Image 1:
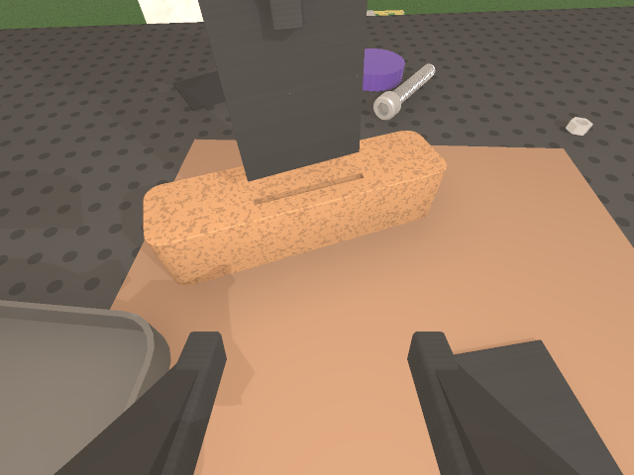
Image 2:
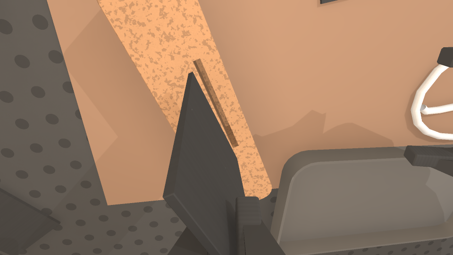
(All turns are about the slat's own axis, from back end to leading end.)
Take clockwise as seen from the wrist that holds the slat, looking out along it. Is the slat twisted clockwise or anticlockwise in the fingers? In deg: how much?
Anticlockwise, 23°
